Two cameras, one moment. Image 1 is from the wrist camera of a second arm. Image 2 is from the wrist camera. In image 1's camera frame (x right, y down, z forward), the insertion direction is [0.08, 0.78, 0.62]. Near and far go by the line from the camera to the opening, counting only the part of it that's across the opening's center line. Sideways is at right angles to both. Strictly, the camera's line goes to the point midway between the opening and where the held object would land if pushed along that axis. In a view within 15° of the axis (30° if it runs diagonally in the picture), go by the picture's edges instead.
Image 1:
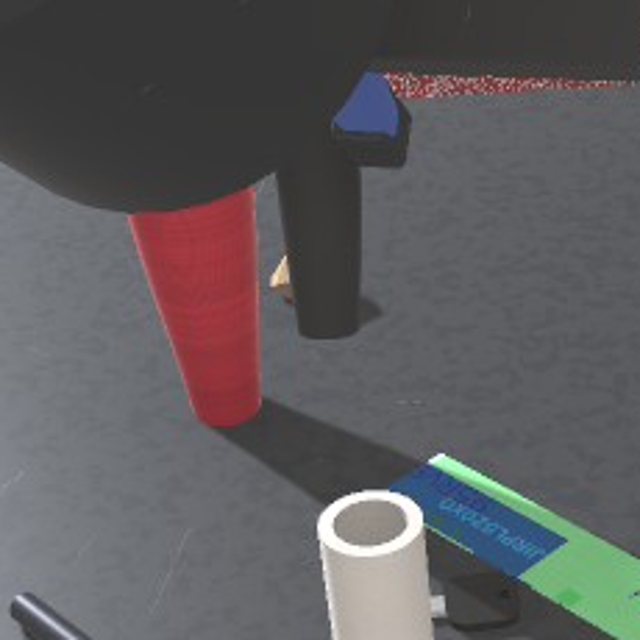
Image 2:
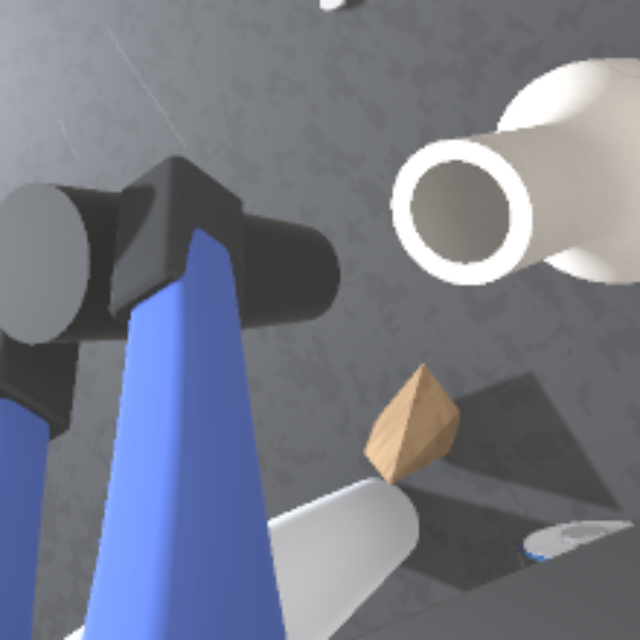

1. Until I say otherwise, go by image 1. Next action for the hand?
Swing the gripped plug's rear end 3 deg left and 11 deg toward the camera, pivoting on its tip. Shift the gripped plug 4 mm right. Then guide it straight in.
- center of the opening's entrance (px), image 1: [370, 522]
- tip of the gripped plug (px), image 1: [328, 329]
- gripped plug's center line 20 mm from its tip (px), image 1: [321, 221]
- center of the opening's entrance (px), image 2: [459, 211]
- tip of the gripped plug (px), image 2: [299, 272]
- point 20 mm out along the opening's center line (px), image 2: [403, 227]
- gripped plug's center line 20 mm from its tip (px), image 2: [195, 268]
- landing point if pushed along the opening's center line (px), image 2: [444, 228]
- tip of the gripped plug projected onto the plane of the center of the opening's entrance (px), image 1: [352, 523]
